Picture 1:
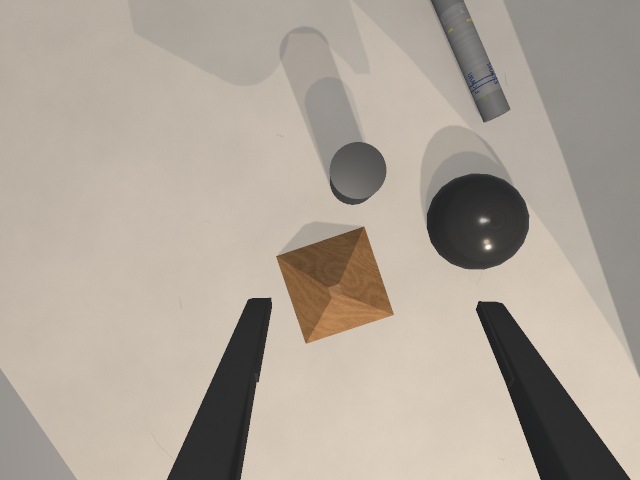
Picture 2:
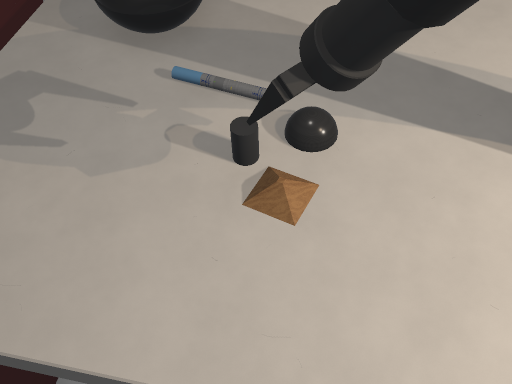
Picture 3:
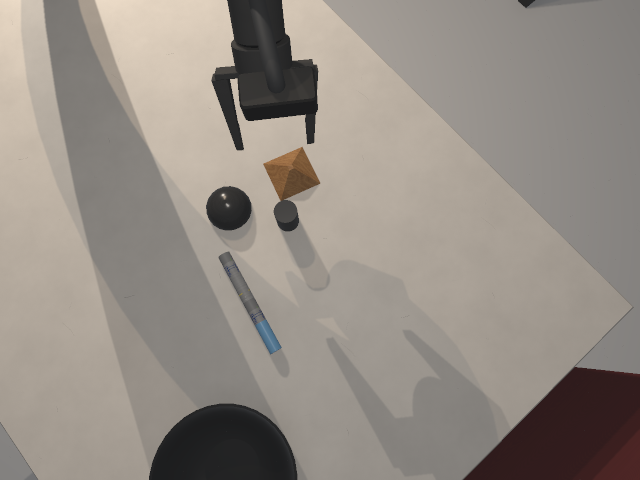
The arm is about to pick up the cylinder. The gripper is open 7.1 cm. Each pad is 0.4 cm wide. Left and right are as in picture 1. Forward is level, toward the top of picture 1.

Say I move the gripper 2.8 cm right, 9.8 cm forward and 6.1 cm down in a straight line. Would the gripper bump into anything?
No
